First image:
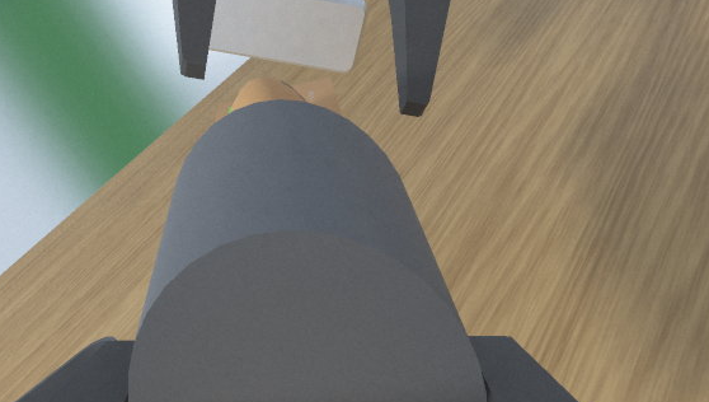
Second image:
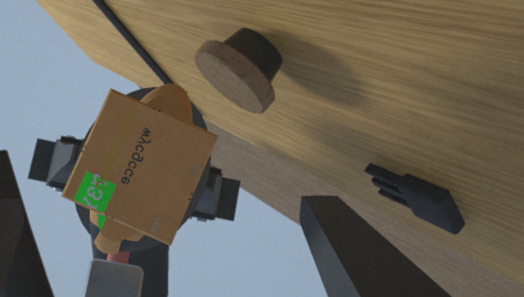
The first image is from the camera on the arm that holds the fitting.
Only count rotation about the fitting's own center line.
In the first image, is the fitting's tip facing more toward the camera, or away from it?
Away
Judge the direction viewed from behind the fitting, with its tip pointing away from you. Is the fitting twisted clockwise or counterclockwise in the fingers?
Counterclockwise
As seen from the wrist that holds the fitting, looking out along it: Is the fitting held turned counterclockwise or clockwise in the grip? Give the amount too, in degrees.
Counterclockwise, 12°
